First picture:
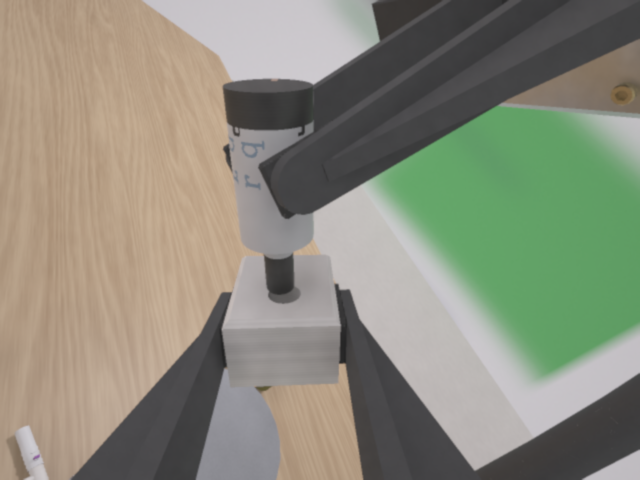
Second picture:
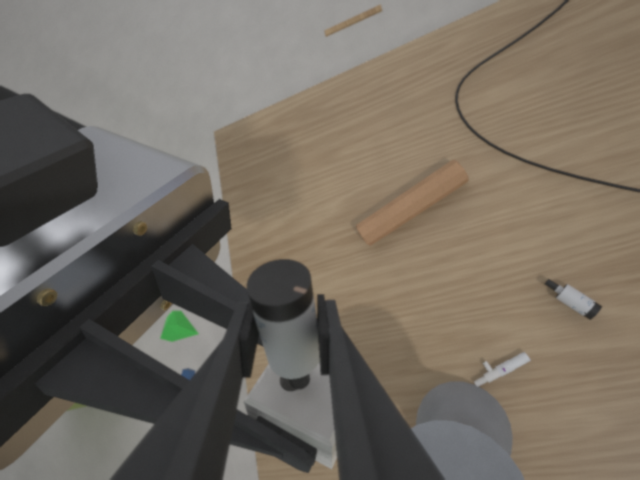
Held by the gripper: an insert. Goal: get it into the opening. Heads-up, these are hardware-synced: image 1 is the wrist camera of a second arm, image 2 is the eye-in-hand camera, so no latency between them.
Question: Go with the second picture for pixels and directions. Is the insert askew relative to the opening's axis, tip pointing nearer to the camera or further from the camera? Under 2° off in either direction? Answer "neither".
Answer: nearer
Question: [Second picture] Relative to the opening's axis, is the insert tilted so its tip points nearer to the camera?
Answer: yes
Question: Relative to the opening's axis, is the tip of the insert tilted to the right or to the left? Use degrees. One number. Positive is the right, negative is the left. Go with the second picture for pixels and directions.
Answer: +3
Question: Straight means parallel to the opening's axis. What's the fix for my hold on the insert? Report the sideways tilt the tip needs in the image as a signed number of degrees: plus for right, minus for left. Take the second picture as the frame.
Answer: -3°
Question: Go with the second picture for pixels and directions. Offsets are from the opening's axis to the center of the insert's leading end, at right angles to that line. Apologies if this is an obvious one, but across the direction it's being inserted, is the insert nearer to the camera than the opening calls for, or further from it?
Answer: nearer
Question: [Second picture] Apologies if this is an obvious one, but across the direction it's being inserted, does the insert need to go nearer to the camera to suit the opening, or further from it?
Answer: further
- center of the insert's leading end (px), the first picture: x=280, y=286
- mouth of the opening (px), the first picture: x=284, y=293
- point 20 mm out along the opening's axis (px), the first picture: x=280, y=201
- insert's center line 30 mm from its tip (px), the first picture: x=271, y=144
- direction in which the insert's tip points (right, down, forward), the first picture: [-0.01, 0.86, 0.51]
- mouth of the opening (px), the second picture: x=291, y=380
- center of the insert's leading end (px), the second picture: x=299, y=380
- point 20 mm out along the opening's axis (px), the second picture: x=286, y=338
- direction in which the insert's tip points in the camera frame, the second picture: [0.08, 0.78, 0.62]
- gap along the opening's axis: 0.4 mm
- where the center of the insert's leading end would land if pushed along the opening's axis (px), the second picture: x=300, y=380
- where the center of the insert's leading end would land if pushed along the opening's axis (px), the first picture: x=280, y=287
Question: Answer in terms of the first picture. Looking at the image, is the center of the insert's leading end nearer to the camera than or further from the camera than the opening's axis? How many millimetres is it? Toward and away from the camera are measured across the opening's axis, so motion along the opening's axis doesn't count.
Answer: further, 2.3 mm
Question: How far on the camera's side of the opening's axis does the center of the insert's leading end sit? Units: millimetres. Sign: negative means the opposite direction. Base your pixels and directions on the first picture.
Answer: -2.3
